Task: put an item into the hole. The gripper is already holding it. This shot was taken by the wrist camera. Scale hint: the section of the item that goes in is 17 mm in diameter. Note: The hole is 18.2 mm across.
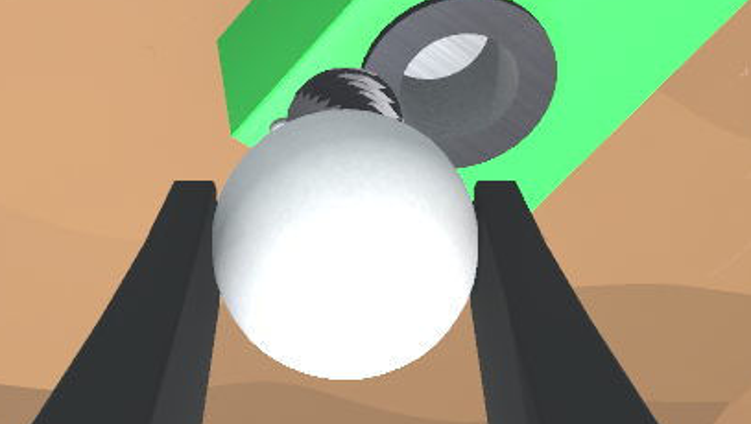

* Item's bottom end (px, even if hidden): (345, 118)
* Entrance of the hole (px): (459, 86)
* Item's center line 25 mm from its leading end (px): (345, 198)
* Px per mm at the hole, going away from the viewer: 5.5
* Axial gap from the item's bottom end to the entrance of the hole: 5.5 mm
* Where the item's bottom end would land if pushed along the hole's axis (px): (339, 98)
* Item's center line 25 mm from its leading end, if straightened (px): (376, 225)
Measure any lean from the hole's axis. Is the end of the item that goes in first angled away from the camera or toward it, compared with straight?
away
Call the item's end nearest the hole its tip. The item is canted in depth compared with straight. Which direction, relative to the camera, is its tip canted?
Away from the camera
